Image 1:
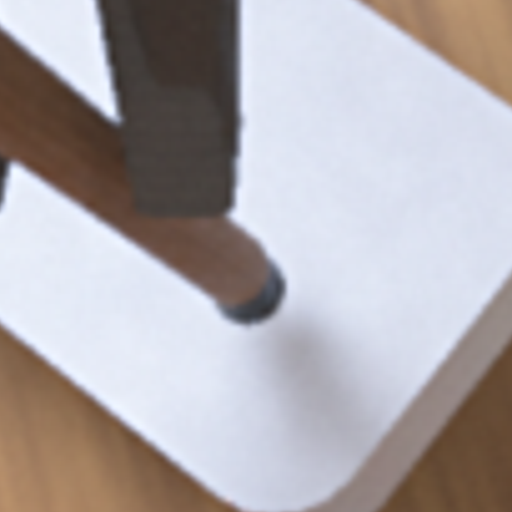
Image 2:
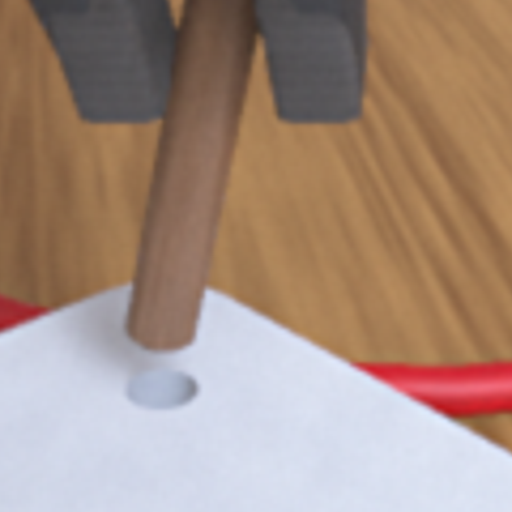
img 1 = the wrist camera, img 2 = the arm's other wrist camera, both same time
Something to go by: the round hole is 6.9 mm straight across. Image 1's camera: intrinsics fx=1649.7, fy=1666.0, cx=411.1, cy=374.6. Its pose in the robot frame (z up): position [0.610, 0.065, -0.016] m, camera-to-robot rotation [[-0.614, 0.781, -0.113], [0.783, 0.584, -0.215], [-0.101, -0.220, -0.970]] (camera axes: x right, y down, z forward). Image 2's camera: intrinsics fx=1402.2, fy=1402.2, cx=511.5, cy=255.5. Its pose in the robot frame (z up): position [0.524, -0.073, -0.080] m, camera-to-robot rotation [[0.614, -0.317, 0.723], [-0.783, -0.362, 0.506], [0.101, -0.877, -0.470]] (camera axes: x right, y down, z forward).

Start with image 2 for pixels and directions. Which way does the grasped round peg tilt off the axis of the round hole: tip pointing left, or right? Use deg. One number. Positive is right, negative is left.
-10

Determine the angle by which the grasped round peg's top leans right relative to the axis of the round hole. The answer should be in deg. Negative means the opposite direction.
10

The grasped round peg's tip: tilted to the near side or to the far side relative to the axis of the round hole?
far side

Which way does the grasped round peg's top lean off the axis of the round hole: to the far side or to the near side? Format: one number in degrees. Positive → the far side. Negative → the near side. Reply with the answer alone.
-3

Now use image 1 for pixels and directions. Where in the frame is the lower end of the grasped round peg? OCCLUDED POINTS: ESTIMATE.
(236, 271)

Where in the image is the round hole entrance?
(248, 288)

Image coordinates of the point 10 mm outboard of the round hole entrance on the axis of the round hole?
(225, 256)

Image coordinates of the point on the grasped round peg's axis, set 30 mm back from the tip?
(77, 149)

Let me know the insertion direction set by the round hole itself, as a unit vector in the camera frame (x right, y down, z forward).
[0.10, 0.22, 0.97]

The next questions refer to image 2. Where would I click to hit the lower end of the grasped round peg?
(159, 335)

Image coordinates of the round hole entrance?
(162, 389)

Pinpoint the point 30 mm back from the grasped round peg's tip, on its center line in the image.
(216, 44)

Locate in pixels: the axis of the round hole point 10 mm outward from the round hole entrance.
(160, 299)

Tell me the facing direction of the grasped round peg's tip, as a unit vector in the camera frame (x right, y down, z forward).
[-0.28, 0.84, 0.46]

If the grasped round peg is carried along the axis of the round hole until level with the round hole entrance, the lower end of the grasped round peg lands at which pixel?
(160, 388)

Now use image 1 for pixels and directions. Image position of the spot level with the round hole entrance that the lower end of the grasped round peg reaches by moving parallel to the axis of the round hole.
(250, 289)
